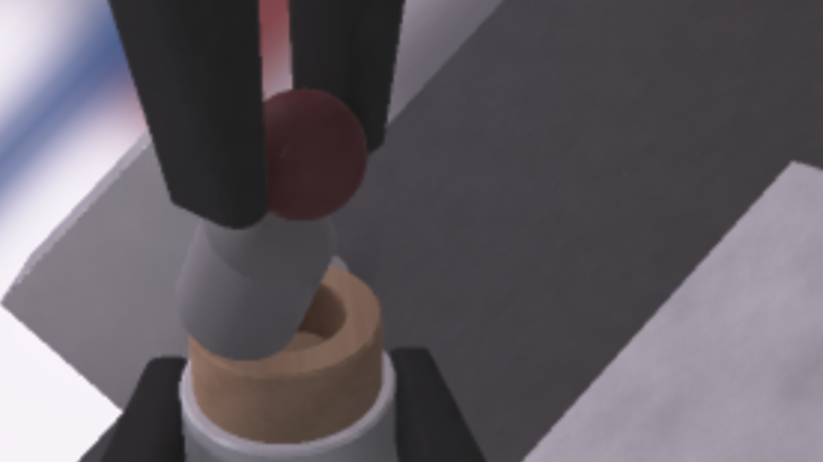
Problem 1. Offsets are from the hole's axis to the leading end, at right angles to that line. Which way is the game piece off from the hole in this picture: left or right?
left
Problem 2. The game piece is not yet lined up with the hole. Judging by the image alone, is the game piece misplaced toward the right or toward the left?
Toward the left
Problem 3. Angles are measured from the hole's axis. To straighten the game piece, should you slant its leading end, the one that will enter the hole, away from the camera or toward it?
toward
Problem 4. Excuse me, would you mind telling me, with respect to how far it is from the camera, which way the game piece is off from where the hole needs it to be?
Too near the camera
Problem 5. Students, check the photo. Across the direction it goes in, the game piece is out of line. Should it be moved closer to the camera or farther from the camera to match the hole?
Farther
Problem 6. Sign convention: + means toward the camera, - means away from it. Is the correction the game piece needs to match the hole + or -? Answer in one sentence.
The correction is -.
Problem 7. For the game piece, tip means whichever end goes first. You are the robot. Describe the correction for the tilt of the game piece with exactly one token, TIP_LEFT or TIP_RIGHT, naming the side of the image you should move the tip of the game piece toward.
TIP_RIGHT
